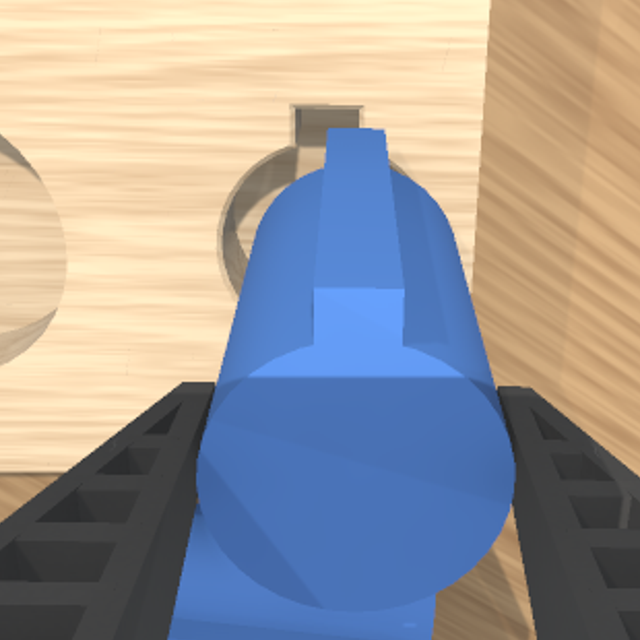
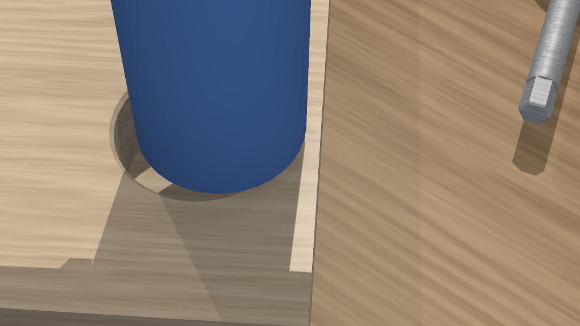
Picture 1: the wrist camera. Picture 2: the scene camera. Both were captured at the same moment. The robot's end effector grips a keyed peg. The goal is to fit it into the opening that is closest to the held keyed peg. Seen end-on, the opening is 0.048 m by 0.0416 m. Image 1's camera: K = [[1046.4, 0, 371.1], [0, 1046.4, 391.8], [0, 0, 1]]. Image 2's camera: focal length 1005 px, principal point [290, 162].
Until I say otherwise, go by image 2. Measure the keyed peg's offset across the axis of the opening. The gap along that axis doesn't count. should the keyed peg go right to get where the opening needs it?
no
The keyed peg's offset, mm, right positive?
5 mm
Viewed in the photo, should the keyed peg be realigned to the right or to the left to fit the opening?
Left
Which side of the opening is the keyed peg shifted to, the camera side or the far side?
The camera side, 3 mm.
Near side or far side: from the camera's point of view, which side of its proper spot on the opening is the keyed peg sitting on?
Near side
